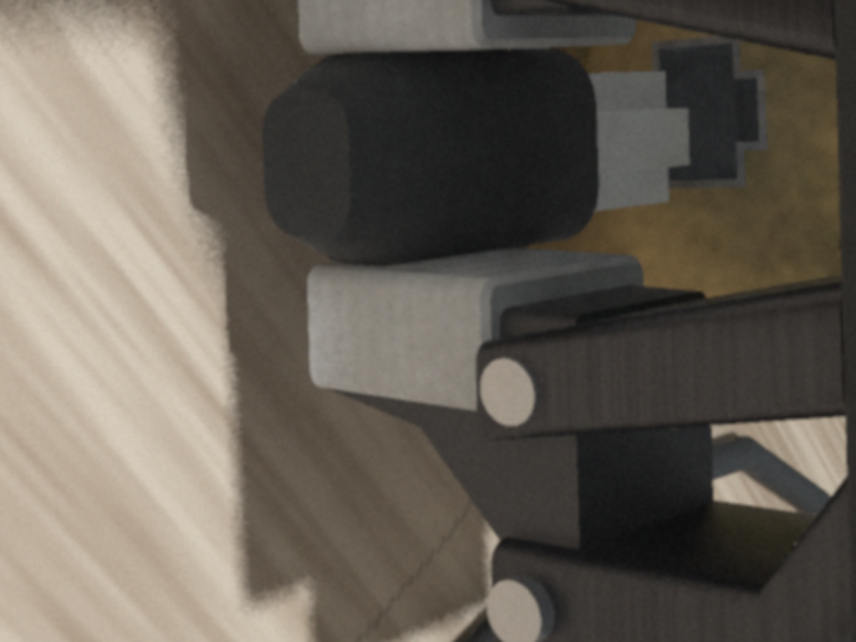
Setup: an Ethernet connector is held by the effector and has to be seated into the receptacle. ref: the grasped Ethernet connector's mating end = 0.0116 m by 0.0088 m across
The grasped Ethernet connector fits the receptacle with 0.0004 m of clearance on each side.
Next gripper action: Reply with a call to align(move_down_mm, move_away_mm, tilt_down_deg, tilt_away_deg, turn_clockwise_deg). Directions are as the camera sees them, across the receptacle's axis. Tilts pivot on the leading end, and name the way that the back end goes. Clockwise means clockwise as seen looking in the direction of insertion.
align(-2.3, -3.1, -4, -4, -3)
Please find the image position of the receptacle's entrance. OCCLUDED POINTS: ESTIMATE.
(697, 112)
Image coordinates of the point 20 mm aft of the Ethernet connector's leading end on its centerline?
(499, 147)
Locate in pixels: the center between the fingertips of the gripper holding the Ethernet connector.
(385, 153)
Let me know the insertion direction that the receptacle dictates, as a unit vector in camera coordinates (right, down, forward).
[0.69, 0.03, 0.73]
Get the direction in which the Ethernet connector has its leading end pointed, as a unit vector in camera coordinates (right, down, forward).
[0.74, -0.03, 0.67]
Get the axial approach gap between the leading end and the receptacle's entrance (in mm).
5.4
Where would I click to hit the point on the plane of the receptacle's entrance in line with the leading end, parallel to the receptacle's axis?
(665, 136)
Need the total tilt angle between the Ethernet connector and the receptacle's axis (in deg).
5
